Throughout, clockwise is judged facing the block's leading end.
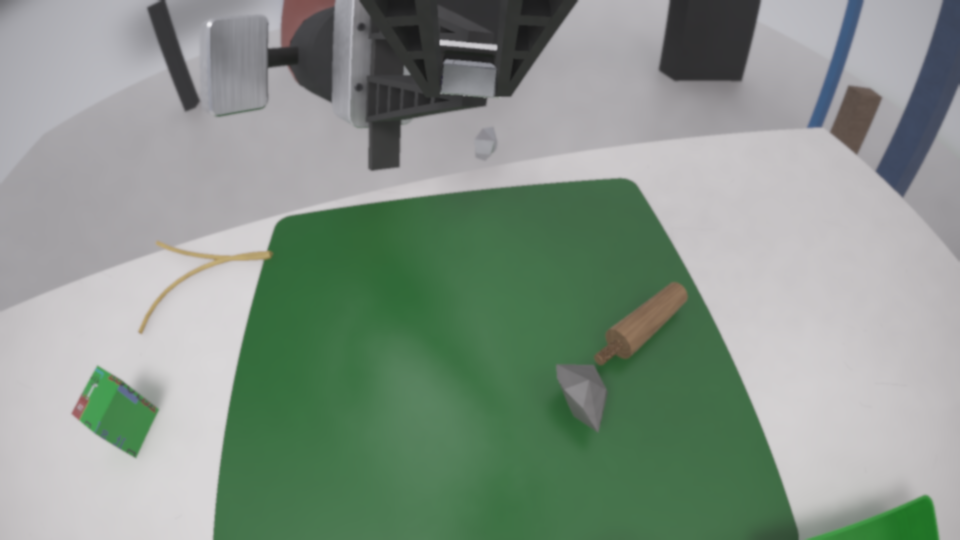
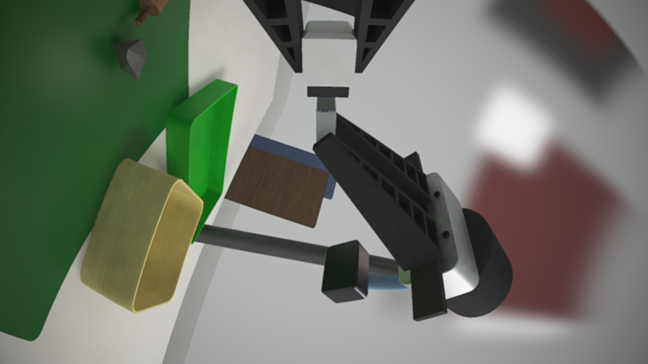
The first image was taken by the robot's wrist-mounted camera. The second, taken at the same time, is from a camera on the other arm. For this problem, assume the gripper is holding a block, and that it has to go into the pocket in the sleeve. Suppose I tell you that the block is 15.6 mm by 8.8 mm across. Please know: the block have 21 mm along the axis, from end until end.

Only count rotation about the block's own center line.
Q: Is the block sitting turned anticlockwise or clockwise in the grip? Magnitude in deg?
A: 6 degrees anticlockwise

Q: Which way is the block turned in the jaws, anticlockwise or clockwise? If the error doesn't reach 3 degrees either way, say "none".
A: Anticlockwise
